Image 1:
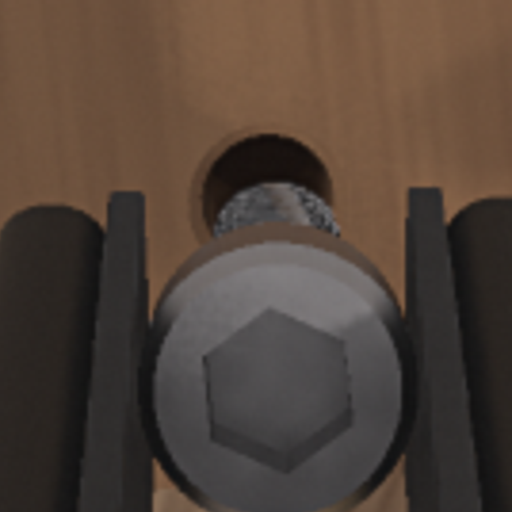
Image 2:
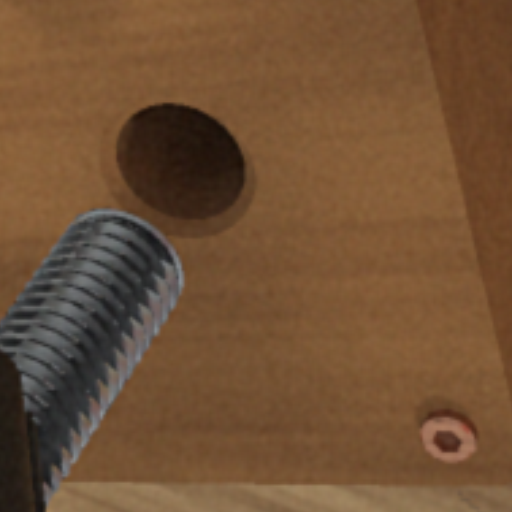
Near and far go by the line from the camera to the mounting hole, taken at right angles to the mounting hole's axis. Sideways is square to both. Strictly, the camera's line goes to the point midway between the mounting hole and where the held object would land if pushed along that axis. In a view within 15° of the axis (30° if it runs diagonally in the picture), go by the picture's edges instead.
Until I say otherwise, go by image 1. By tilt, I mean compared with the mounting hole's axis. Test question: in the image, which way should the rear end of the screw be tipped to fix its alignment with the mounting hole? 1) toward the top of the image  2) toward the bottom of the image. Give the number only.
2
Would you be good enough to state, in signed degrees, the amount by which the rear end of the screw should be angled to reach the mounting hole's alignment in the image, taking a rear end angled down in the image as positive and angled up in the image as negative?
+6°
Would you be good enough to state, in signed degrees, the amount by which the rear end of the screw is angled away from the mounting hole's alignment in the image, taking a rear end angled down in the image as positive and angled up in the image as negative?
-6°
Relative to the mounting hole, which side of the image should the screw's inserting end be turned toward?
Left
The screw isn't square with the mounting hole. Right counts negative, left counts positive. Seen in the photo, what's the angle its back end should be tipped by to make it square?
-3°
